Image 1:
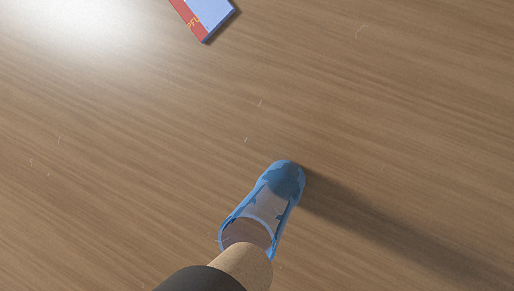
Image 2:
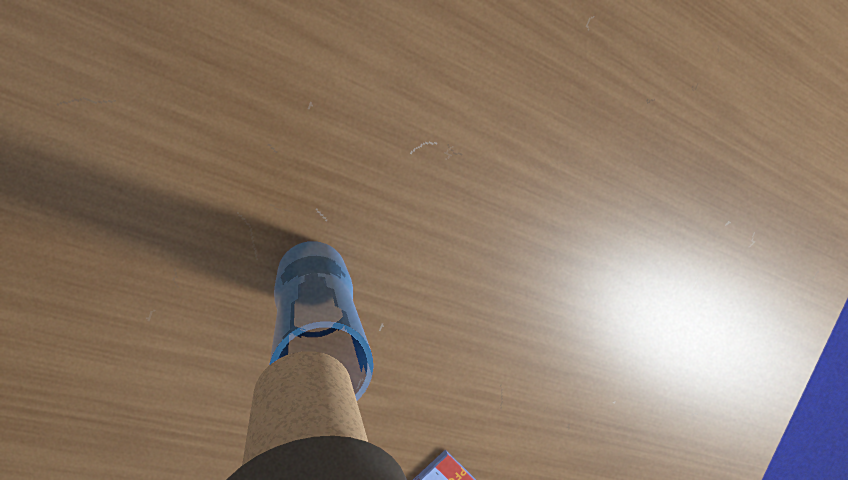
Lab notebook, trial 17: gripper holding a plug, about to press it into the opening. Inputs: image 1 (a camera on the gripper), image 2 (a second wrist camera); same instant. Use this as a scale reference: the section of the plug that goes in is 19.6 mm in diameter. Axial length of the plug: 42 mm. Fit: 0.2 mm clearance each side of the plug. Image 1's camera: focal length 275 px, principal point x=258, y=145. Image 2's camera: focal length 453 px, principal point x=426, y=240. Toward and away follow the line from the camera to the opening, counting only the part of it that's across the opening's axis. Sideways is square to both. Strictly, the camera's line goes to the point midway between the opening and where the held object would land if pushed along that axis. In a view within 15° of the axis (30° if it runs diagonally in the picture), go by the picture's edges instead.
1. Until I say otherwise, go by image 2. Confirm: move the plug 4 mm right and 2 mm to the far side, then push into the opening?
No. Swing the plug's tail end 8° to the near side, pivoting on its tip. Then make that move, and guide it straight in.
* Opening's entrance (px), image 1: x=246, y=242
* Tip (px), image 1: x=246, y=269
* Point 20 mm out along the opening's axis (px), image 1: x=226, y=275
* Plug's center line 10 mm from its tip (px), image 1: x=234, y=285
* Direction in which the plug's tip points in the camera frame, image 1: [0.28, -0.02, 0.96]
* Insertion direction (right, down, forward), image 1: [0.26, -0.16, 0.95]
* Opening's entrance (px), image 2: x=322, y=370
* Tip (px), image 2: x=303, y=392
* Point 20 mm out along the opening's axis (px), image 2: x=327, y=420
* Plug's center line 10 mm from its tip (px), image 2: x=306, y=428
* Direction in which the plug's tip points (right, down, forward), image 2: [-0.28, -0.32, 0.91]
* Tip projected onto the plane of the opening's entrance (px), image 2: x=303, y=363
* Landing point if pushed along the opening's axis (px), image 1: x=256, y=249
